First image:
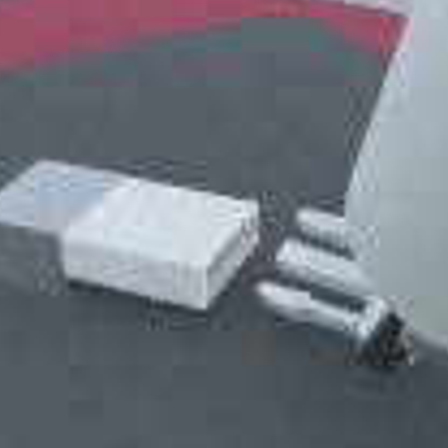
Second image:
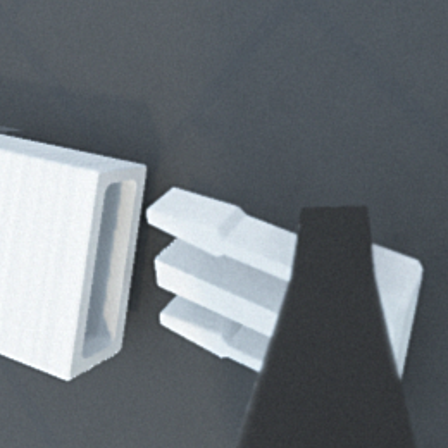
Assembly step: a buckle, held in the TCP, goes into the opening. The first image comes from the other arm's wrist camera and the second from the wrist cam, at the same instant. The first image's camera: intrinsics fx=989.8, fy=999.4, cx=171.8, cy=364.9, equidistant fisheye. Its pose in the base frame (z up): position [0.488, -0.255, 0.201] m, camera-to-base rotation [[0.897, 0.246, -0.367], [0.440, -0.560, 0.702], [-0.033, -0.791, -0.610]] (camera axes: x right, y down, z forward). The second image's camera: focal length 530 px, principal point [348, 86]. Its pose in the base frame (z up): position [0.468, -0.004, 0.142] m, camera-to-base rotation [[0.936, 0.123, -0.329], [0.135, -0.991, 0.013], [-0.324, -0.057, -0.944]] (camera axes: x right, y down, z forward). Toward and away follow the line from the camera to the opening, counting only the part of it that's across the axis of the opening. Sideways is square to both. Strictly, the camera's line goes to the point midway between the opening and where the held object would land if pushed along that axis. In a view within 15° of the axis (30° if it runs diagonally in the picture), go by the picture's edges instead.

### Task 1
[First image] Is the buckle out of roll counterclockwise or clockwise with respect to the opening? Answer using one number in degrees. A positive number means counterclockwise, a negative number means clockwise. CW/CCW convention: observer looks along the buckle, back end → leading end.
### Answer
28
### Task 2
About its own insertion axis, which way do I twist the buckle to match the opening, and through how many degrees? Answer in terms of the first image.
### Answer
Clockwise, through 28 degrees.
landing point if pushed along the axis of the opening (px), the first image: [239, 246]
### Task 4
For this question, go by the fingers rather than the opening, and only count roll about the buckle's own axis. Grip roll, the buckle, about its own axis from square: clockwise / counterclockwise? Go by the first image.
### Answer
counterclockwise
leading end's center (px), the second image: [167, 258]
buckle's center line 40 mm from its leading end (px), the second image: [372, 348]
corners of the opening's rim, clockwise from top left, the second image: [105, 184], [137, 179], [114, 343], [80, 361]
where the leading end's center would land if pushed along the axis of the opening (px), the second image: [112, 243]
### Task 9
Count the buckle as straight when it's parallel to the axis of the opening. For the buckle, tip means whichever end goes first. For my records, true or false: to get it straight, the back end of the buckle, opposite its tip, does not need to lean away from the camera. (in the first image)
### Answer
False
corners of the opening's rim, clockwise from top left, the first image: [255, 214], [255, 240], [208, 298], [208, 271]
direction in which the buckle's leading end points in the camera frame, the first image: [-0.83, -0.32, 0.45]
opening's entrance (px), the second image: [110, 266]
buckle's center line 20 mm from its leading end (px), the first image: [348, 277]
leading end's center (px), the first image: [282, 255]
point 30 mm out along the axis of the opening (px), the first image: [337, 279]
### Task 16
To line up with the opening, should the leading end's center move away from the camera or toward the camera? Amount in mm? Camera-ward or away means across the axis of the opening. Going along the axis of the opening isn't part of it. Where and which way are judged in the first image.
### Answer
toward, 4 mm
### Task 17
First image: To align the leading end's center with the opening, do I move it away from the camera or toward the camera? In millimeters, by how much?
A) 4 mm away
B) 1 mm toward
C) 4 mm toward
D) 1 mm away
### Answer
C
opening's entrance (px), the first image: [233, 254]
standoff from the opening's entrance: 13 mm
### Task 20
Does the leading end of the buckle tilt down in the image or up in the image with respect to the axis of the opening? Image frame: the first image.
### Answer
up
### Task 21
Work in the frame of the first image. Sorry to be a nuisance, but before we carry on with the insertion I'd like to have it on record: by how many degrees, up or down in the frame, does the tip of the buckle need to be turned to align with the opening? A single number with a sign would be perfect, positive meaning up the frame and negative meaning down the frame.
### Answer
-5°
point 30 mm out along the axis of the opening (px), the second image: [248, 308]
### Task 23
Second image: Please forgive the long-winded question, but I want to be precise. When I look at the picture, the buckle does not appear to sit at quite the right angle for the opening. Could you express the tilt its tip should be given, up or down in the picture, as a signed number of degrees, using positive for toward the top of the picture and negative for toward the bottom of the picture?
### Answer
-7°
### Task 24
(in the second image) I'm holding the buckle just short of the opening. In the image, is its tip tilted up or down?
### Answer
Up
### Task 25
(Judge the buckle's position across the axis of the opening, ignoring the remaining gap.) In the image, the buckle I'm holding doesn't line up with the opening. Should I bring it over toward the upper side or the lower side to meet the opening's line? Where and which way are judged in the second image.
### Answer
lower
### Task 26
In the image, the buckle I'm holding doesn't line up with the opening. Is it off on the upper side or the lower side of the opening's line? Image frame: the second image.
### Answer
upper
